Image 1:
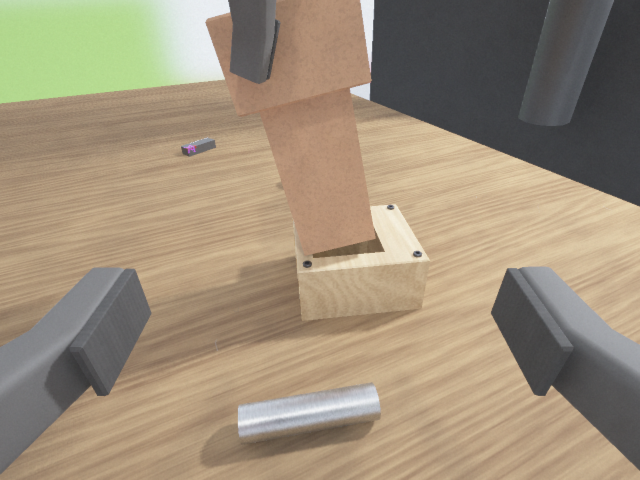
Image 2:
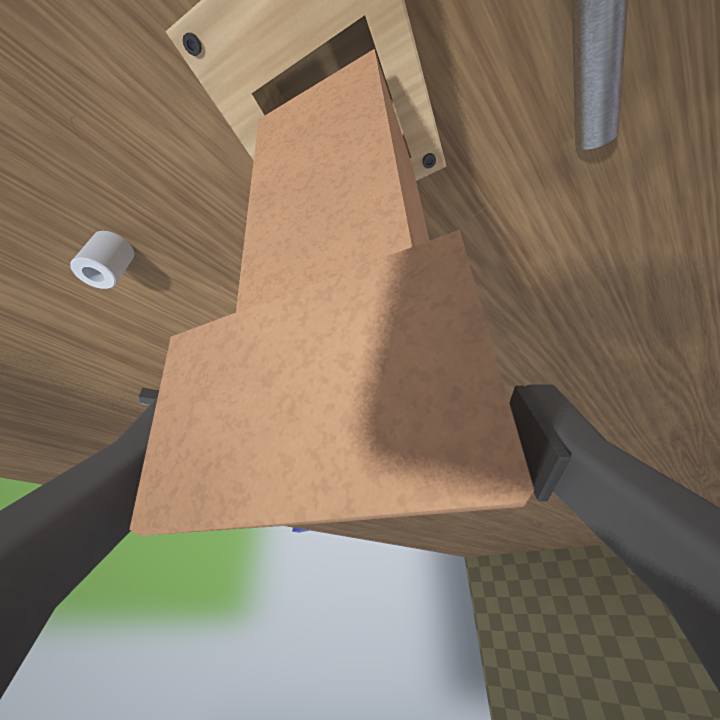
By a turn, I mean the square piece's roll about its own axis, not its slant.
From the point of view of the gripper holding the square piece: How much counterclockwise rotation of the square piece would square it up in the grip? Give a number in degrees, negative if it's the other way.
-24
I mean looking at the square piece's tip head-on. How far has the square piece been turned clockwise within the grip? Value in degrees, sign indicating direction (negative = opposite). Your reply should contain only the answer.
24
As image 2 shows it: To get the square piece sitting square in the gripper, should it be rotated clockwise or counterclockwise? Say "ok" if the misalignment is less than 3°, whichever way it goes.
Clockwise
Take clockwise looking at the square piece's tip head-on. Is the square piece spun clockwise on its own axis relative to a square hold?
Yes
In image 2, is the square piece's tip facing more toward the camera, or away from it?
Away
